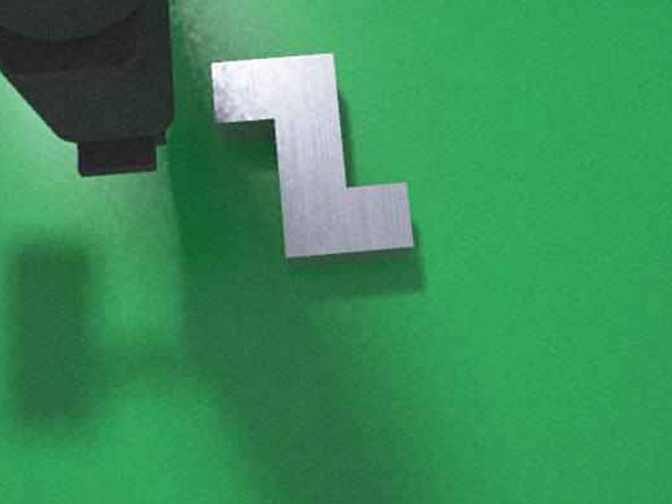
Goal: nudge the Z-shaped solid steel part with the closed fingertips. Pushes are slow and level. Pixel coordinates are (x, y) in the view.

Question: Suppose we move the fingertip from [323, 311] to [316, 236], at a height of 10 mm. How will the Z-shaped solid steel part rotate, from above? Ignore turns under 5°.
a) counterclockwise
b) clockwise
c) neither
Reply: c
